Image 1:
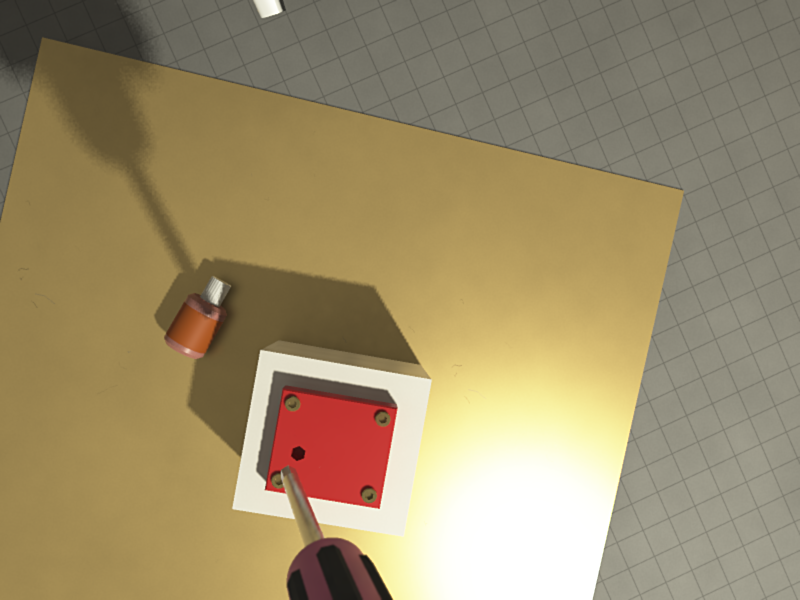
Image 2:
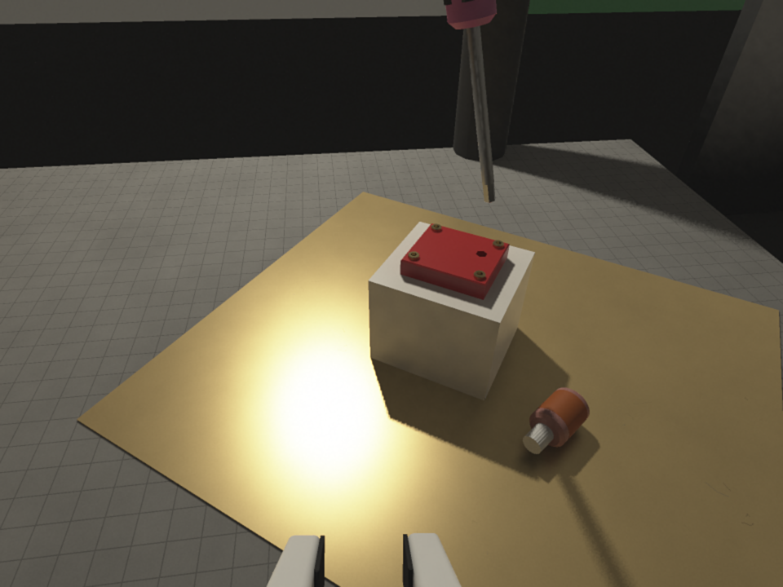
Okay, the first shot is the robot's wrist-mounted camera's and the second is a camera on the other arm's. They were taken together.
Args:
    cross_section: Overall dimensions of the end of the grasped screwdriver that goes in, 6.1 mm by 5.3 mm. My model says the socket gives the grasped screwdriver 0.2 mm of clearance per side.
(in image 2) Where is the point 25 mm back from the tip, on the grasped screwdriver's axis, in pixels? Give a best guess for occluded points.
(485, 153)
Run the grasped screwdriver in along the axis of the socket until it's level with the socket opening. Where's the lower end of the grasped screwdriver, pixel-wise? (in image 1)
(297, 451)
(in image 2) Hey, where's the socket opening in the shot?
(481, 253)
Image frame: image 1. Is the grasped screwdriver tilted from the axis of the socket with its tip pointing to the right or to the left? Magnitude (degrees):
13° left
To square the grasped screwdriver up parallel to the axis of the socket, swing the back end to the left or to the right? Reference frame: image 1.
Left
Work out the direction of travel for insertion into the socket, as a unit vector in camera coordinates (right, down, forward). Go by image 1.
[-0.05, -0.01, 1.00]
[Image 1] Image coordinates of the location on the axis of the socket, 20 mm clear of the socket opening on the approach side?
(292, 465)
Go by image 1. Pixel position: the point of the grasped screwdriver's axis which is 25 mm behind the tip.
(296, 495)
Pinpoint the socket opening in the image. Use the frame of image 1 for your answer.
(298, 453)
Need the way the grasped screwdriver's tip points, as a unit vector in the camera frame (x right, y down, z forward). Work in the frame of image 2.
[0.19, 0.83, 0.53]
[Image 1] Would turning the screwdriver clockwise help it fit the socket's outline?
Yes.
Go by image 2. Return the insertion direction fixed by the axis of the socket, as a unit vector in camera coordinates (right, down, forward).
[-0.01, 0.77, 0.64]
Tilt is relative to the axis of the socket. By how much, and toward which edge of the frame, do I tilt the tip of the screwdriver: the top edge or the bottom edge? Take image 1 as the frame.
3° toward the bottom edge
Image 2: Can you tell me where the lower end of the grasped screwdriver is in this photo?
(489, 200)
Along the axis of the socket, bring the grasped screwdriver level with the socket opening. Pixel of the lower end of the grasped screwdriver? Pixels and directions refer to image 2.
(481, 254)
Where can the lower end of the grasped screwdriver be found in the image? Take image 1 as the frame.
(288, 472)
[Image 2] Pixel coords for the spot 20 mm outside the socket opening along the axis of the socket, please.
(486, 223)
